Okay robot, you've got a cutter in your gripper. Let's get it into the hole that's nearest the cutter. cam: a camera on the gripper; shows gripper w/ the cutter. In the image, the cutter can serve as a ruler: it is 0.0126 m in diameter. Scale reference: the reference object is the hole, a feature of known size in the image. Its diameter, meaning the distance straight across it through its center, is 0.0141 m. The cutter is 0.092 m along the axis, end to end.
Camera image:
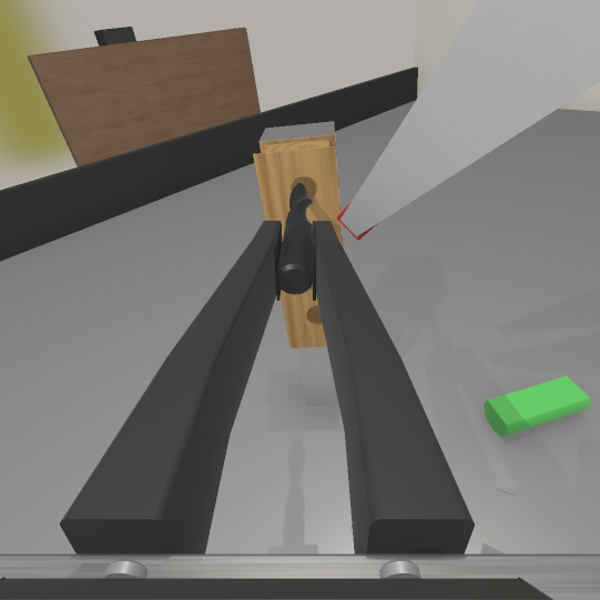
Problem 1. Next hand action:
Tilt the cutter's rear end 5° farther from the camera, pivoting on its leading end. Shift the cutter 1.3 mm right. Then slide it straight in.
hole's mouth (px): (304, 189)
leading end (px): (301, 193)
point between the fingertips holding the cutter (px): (297, 247)
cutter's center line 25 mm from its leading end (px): (300, 209)
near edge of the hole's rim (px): (305, 178)
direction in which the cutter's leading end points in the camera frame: [0.00, -0.47, 0.88]
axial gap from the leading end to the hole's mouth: 6.5 mm
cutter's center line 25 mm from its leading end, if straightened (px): (299, 213)
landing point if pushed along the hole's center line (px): (302, 188)
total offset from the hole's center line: 1.4 mm
